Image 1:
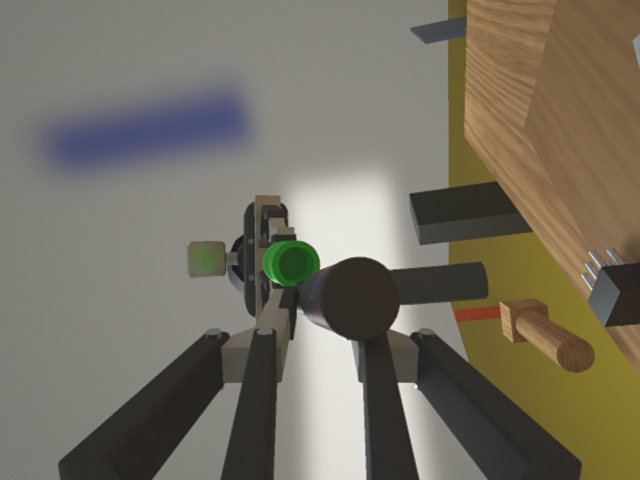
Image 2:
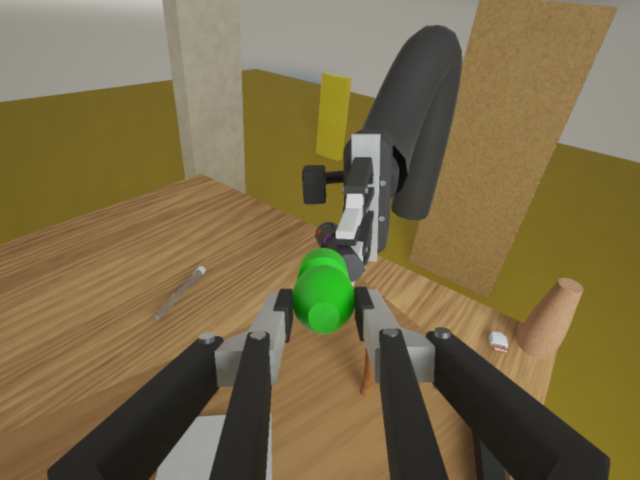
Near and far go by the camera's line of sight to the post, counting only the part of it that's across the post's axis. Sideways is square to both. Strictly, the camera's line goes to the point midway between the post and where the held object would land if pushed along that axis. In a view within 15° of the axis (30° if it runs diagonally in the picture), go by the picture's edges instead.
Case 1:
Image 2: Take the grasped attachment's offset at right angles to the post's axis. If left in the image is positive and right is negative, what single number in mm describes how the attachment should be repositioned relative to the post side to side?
-13.8 mm
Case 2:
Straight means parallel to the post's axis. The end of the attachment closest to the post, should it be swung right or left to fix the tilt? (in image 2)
It should be swung left.
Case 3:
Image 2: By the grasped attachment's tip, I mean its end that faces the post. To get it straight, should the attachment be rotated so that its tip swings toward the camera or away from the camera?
Toward the camera
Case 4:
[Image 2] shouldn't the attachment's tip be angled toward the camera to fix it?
yes
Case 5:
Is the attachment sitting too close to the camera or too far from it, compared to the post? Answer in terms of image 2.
Too close
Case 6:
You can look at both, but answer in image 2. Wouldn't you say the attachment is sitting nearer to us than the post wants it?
Yes
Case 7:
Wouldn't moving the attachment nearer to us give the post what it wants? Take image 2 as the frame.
No
